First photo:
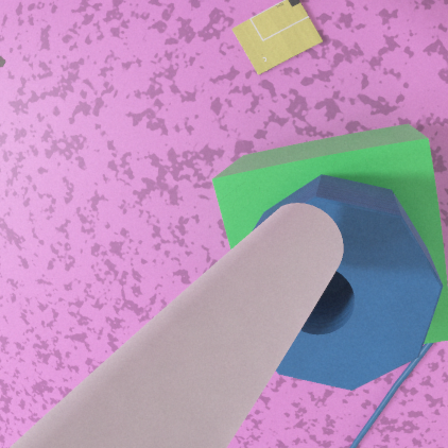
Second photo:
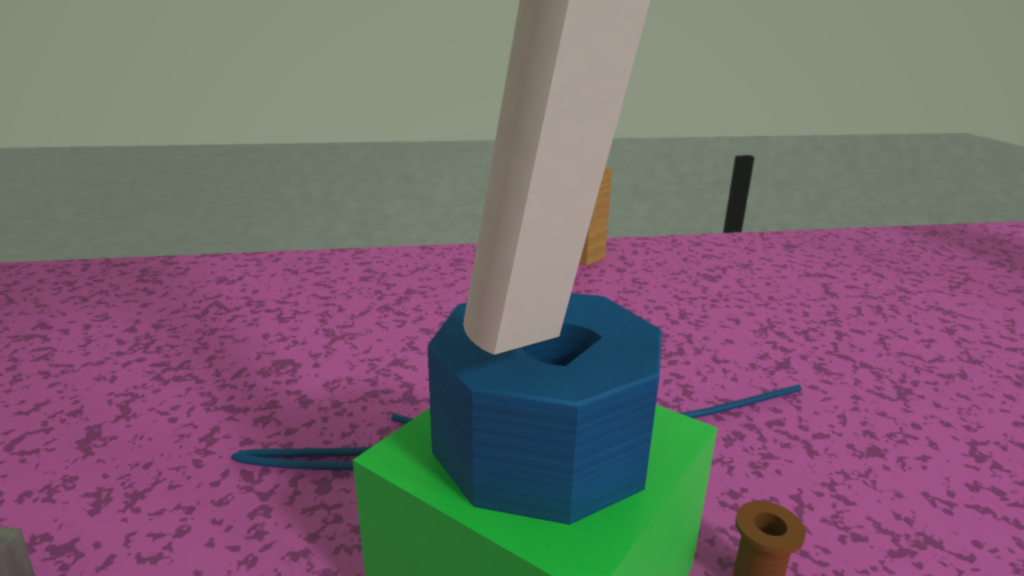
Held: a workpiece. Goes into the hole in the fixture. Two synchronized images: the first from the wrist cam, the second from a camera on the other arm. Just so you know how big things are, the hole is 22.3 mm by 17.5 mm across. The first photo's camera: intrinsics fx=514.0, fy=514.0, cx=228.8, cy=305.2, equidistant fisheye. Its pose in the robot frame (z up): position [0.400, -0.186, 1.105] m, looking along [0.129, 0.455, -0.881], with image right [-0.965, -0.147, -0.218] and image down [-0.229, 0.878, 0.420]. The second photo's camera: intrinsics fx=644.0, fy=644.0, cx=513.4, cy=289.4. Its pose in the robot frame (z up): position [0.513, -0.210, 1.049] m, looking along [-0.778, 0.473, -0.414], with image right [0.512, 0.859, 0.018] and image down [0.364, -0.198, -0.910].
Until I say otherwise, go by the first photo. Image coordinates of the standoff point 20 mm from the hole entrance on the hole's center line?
(312, 333)
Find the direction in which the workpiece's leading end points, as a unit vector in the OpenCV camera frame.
[0.40, -0.44, 0.80]
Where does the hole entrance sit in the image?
(317, 301)
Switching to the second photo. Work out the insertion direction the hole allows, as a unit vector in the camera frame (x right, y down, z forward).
[-0.02, 0.91, 0.41]
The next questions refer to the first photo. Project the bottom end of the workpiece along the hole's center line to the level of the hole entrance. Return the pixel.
(305, 229)
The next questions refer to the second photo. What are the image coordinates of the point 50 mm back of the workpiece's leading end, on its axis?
(560, 112)
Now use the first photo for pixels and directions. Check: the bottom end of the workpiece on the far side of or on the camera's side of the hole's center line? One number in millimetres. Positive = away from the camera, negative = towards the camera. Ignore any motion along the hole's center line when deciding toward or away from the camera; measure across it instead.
-21
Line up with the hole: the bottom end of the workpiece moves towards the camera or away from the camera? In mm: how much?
Away, 21 mm
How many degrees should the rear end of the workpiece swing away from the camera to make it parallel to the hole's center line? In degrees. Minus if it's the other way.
-4
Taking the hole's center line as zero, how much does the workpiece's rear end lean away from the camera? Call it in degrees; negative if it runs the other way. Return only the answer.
+4
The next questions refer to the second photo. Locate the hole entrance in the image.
(563, 343)
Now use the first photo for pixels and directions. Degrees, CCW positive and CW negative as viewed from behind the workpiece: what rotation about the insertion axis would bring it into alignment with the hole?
18°
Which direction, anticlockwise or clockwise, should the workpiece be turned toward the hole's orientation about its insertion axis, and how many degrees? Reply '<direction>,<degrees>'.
anticlockwise,18
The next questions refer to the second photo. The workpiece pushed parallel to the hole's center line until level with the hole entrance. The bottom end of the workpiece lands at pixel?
(510, 378)
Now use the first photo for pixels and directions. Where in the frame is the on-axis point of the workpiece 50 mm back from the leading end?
(218, 342)
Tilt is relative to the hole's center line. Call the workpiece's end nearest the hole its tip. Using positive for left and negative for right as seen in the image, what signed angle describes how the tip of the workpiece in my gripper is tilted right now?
-11°
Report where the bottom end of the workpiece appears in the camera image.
(301, 244)
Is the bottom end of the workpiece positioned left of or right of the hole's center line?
Left
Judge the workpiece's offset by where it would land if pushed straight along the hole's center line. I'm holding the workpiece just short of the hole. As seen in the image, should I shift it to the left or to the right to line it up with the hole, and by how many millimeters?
To the right, 7 mm
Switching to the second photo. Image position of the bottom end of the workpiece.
(511, 329)
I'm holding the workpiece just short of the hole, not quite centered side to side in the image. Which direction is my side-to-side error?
Leftward.
